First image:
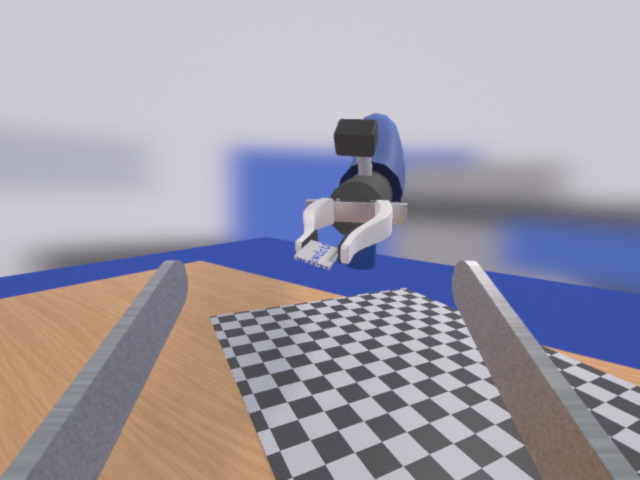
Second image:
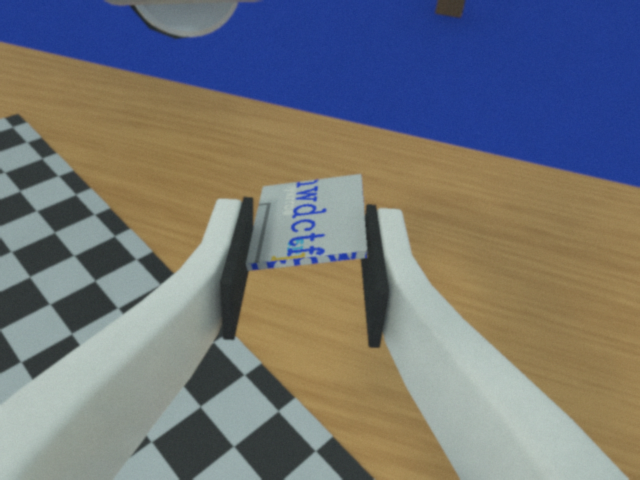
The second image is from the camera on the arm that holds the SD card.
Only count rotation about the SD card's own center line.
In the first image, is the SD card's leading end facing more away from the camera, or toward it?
Toward

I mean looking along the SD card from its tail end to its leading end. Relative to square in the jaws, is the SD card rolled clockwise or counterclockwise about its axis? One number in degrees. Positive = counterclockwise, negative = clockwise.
12

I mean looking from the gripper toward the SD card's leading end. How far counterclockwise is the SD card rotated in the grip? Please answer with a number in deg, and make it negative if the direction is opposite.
12

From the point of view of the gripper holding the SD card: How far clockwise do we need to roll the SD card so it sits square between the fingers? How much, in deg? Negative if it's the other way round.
12

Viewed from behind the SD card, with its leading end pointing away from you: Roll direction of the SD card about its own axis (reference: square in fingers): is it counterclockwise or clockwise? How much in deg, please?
Counterclockwise, 12°
